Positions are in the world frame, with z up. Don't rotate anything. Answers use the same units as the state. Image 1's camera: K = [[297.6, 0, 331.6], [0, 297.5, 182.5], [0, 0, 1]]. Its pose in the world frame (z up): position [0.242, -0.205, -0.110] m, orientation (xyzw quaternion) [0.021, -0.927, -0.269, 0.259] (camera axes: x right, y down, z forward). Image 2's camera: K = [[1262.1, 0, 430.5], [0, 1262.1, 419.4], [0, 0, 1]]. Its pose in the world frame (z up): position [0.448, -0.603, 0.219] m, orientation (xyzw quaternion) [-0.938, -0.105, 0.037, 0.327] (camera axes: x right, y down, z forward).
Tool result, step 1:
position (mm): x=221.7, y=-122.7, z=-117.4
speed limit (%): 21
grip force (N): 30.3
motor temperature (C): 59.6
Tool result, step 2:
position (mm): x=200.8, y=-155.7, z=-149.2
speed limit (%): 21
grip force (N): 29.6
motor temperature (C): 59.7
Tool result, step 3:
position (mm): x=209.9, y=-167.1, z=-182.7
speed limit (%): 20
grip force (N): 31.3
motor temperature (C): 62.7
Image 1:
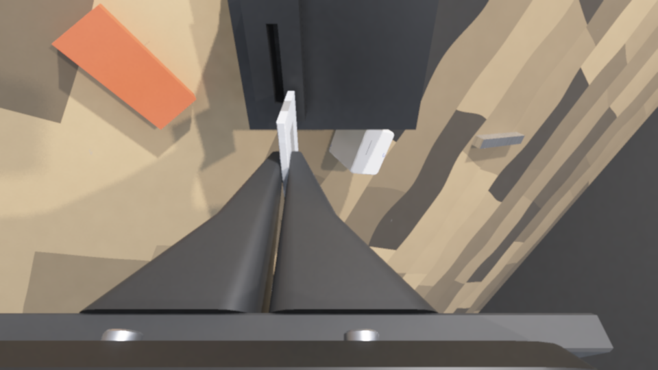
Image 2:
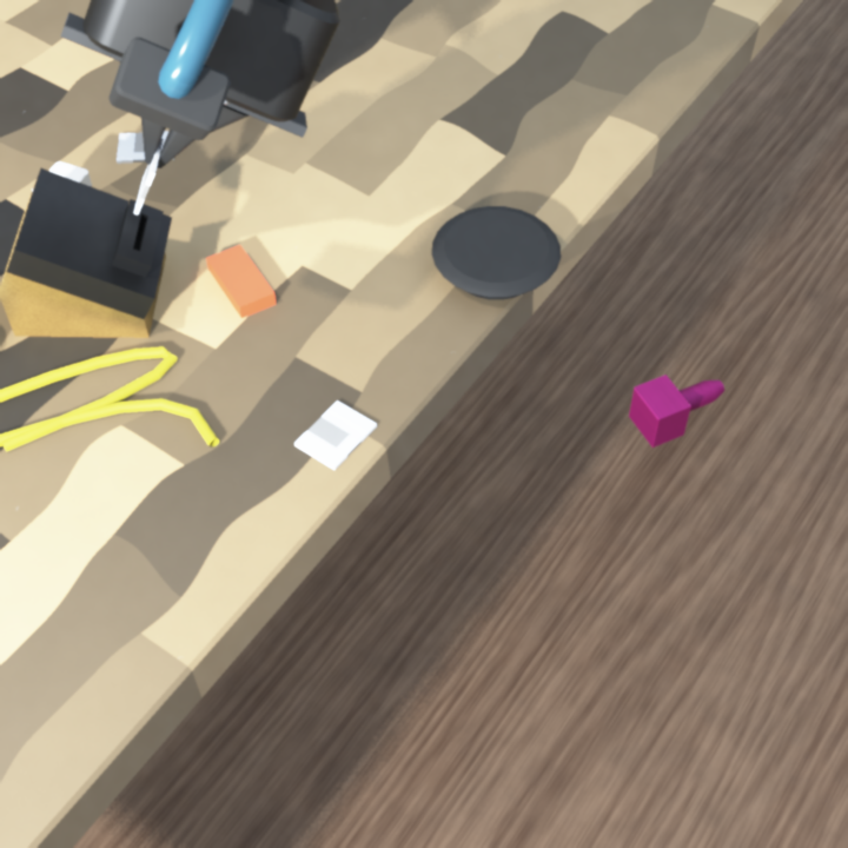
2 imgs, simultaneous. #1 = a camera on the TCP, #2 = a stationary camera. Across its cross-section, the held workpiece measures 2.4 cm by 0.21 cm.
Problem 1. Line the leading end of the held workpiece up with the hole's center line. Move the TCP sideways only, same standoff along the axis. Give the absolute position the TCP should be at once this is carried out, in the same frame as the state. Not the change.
x=218.0, y=-184.9, z=-185.0

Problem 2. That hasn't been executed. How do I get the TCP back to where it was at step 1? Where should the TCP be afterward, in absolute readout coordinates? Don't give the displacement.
x=221.7, y=-122.7, z=-117.4

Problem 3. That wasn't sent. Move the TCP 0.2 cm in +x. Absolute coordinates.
x=211.9, y=-167.1, z=-182.7

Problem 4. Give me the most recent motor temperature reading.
62.7 C
